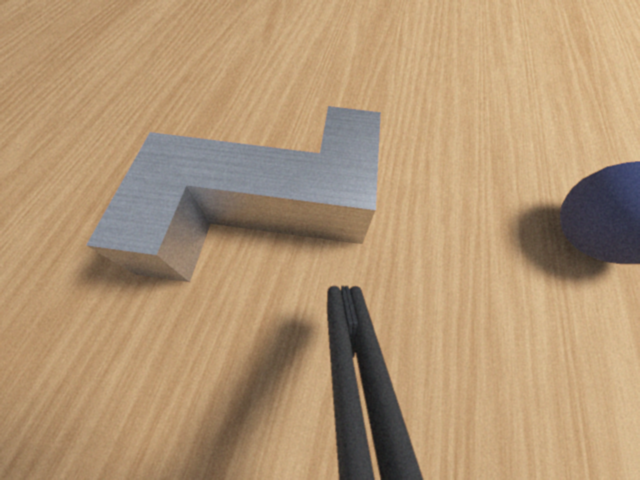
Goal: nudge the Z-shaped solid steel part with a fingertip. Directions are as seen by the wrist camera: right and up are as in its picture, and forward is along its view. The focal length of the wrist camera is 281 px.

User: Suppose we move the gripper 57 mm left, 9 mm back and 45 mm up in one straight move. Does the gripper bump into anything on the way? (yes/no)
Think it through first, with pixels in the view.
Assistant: Path of the gripper's tip: (343, 300) to (190, 181)
Height above the table: 25 mm to 51 mm
Nothing is in the way.
Answer: no
